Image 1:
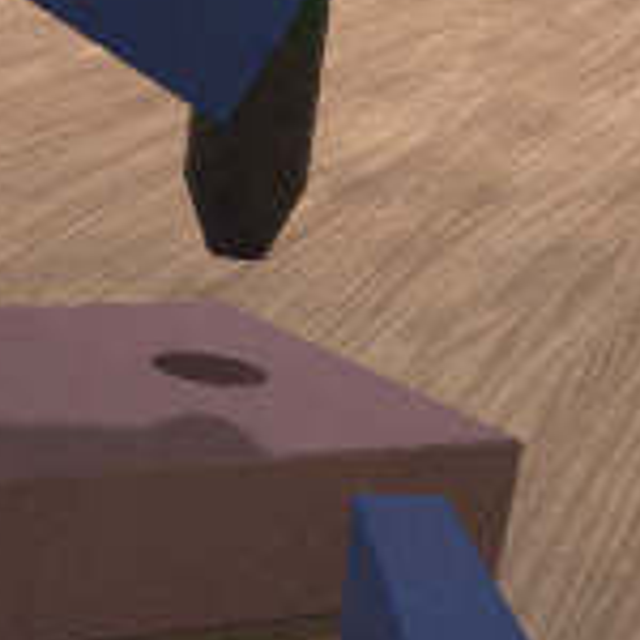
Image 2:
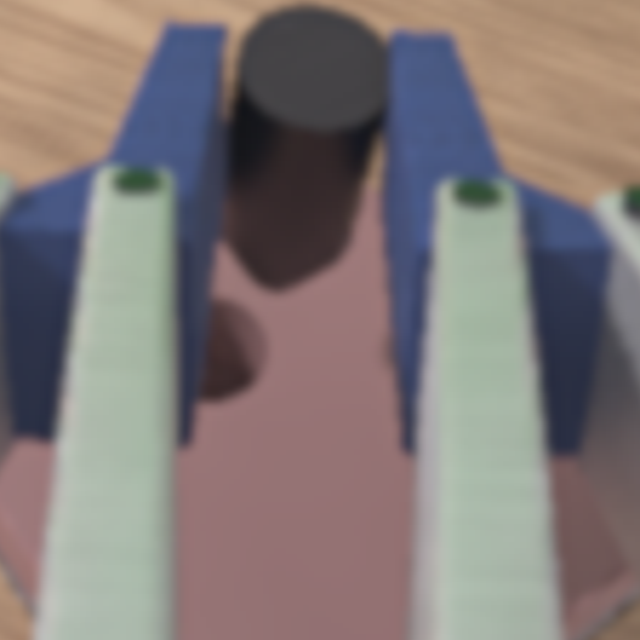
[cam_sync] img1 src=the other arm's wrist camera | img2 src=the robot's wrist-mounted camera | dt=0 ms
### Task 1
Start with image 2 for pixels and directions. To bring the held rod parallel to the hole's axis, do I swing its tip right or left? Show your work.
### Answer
Tip at [276, 264]
30 mm back along its center line: [303, 128]
If it were straight, that would be at [290, 120]
The difference has a component of 13.6 px right
At about 8.44 px/mm, that's 13.6 / 8.44 = 1.6 mm
Its tail end leans asin(1.6 / 30) = 3° that way, so its tip points left
Answer: right
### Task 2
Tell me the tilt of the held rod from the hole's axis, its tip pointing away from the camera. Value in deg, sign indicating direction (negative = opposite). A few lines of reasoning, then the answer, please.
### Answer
Tip at [276, 264]
30 mm back along its center line: [303, 128]
If it were straight, that would be at [290, 120]
The difference has a component of 6.2 px toward the camera
At about 6.51 px/mm, that's 6.2 / 6.51 = 1.0 mm
Its tail end leans asin(1.0 / 30) = 2° that way, so its tip points away from the camera
Answer: 2
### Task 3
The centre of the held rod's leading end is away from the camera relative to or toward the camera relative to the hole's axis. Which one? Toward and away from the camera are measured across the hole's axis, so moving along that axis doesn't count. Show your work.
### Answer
Image 2: tip at [276, 264], hole at [206, 348]
Image 1: tip at [236, 252], hole at [210, 369]
Let g be the gap along the axis, d the offset away from image 2's camera, and s the offset to the right in image 2
s ≈ 9.1 mm
In image 2 it looks 11.5 mm out along the axis: 0.51 g + 0.86 d - 0.04 s = 11.5
In image 1 it looks 17.6 mm out along the axis: 0.97 g - 0.01 d - 0.25 s = 17.6
Solving: g = 20.5 mm, d = 1.6 mm
Answer: away
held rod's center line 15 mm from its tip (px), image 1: [248, 151]
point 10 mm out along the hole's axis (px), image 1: [219, 306]
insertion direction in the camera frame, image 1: [-0.13, 0.94, 0.32]
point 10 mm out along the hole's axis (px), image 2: [207, 311]
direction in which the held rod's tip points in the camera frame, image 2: [-0.14, 0.66, 0.74]
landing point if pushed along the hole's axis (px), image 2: [268, 343]
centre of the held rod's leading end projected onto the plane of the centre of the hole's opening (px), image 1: [216, 385]
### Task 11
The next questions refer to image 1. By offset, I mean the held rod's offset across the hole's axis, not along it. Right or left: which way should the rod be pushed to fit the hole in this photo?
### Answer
It should be pushed to the left.
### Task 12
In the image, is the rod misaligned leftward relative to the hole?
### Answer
No
